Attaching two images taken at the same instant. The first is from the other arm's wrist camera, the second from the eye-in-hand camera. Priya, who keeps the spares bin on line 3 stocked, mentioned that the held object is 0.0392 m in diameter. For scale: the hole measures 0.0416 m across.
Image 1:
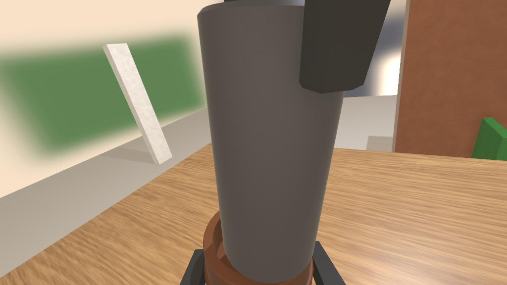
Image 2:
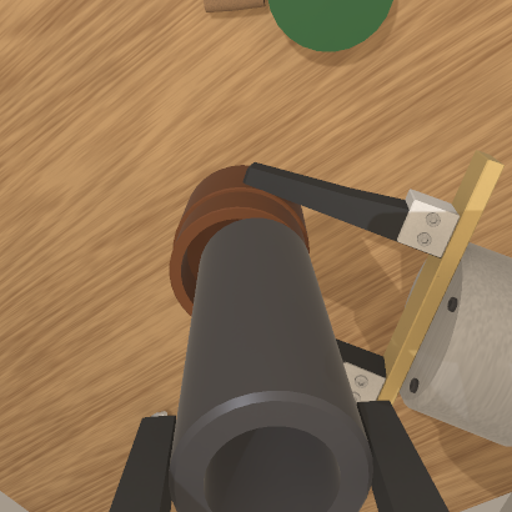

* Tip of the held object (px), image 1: (268, 234)
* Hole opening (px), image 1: (258, 230)
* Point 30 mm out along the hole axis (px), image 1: (256, 176)
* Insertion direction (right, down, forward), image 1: [0.02, 0.92, 0.40]
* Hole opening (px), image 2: (239, 273)
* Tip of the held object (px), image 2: (255, 270)
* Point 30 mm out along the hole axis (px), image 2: (234, 323)
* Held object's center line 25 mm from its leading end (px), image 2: (258, 310)
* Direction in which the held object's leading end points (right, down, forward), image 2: [-0.06, -0.24, 0.97]
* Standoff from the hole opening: 2 mm
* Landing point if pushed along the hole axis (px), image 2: (255, 266)
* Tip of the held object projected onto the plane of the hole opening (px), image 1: (268, 238)
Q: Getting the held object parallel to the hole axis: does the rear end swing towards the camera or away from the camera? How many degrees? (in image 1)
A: 3° away
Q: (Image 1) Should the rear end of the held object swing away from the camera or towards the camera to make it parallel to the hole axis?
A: Away
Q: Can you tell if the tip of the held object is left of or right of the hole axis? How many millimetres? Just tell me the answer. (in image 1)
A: 5 mm right
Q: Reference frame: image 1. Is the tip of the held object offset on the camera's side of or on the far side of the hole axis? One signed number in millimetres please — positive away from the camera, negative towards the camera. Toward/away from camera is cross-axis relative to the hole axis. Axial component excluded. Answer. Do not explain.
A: -4
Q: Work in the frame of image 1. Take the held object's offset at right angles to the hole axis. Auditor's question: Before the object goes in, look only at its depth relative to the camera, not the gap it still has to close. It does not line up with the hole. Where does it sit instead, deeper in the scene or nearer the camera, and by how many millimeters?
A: Nearer the camera, 4 mm
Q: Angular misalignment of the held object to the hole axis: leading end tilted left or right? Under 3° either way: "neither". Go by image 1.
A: neither
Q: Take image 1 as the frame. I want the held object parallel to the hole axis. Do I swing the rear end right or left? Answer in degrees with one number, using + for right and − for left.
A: -1
